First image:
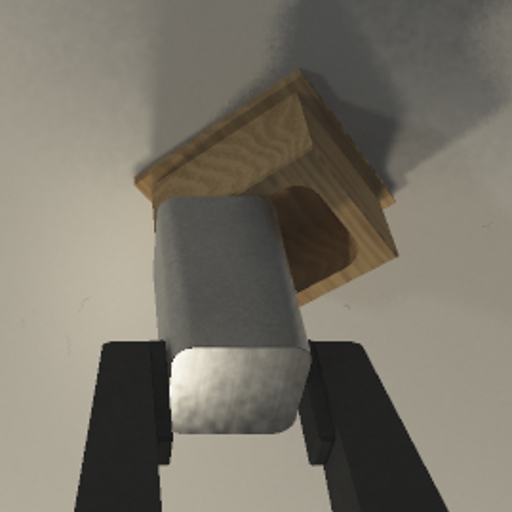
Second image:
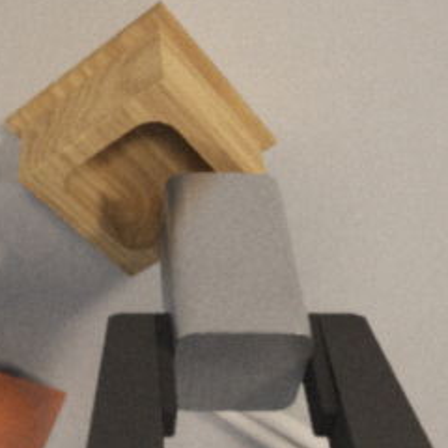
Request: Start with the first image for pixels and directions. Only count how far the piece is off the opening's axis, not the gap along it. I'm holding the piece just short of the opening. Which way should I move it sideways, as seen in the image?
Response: Right.
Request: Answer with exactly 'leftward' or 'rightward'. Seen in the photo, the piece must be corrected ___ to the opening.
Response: rightward
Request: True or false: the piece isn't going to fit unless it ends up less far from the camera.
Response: False
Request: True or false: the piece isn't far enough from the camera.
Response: True
